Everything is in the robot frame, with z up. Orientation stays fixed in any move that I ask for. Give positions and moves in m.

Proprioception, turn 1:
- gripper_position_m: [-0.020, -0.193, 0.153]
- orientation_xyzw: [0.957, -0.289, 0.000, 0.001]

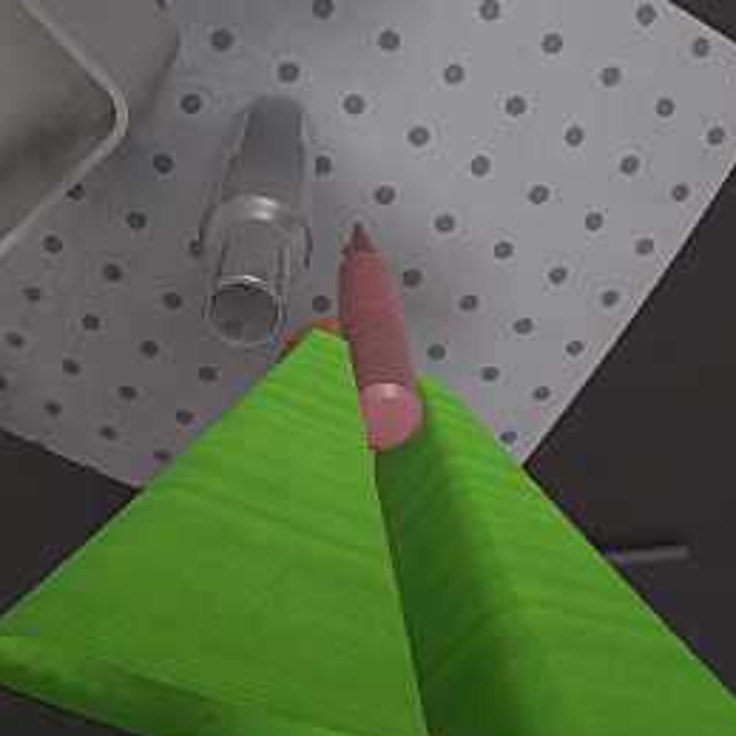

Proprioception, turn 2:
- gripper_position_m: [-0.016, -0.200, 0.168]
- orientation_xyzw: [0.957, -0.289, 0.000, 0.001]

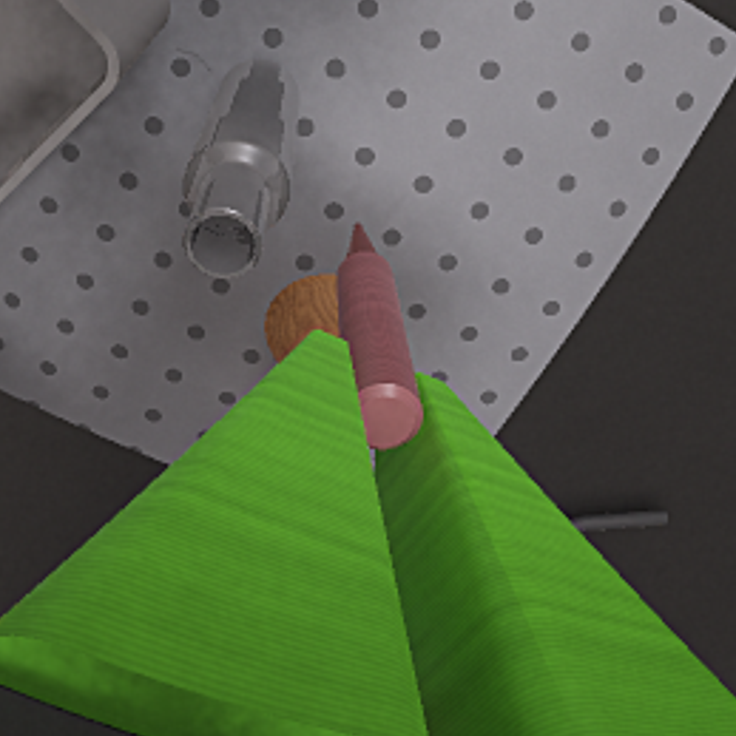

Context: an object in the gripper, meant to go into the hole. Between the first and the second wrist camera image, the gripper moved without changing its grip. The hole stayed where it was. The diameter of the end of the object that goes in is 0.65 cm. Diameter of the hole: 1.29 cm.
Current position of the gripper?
[-0.016, -0.200, 0.168]

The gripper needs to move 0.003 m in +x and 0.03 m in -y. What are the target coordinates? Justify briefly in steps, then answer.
Now at [-0.016, -0.200, 0.168]
Move by [0.003, -0.030, 0.000]
x: -0.016 + 0.003 = -0.013
y: -0.200 - 0.030 = -0.230
z: 0.168 + 0.000 = 0.168
So: [-0.013, -0.230, 0.168]

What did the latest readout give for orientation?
[0.957, -0.289, 0.000, 0.001]
